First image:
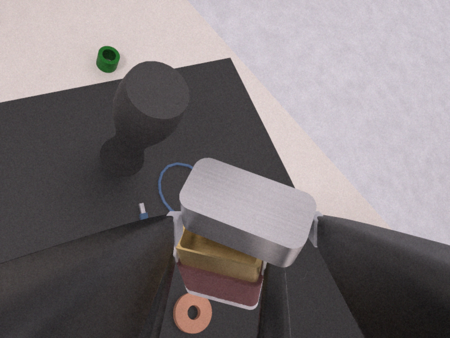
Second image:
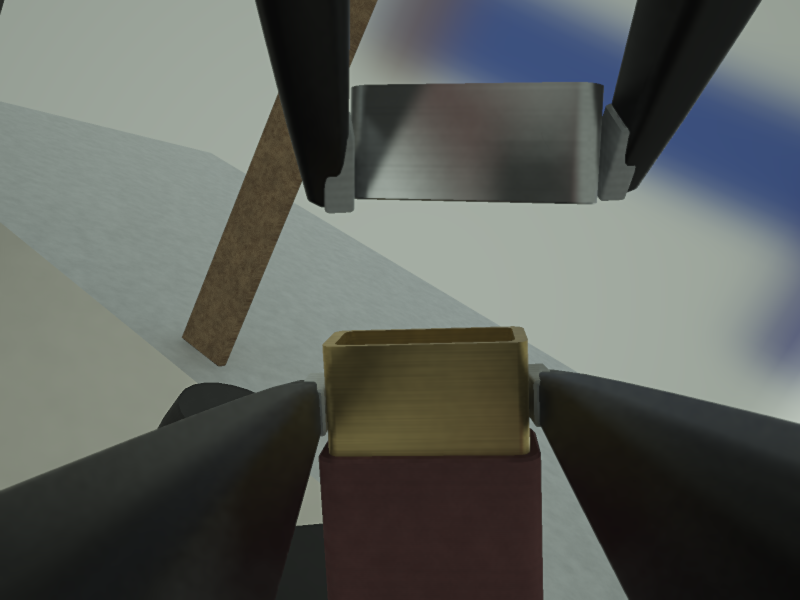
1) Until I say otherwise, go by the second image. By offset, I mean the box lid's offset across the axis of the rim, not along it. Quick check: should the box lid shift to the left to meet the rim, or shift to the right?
It should shift to the left.

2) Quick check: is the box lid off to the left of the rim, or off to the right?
It's off to the right.

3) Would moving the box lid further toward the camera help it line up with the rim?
No

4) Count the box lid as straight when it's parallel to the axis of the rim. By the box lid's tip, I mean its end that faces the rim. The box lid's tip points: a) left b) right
a

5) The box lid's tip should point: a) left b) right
b
